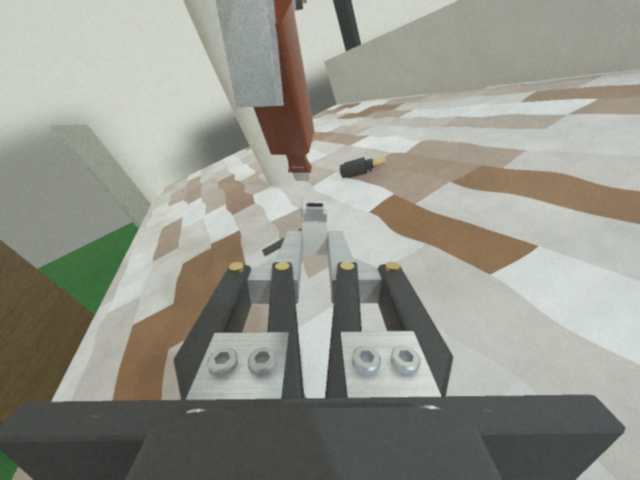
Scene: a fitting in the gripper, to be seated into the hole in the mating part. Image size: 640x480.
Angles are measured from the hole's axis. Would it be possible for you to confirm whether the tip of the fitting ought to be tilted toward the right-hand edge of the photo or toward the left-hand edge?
It ought to be tilted toward the left-hand edge.
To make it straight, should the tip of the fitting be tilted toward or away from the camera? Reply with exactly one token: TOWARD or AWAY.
TOWARD
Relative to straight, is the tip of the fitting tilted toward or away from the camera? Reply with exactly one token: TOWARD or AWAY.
AWAY
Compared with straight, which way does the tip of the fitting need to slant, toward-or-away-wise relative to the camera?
Toward the camera
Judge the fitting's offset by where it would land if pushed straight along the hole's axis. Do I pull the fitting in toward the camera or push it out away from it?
Pull it in toward the camera, 5.0 mm.
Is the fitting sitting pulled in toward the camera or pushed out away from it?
Pushed out away from the camera, 5.0 mm.
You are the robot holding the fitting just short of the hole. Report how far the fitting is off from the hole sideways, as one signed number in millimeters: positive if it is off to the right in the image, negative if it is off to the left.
-4.8 mm
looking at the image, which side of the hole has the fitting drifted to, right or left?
left
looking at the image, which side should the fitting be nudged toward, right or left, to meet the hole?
right
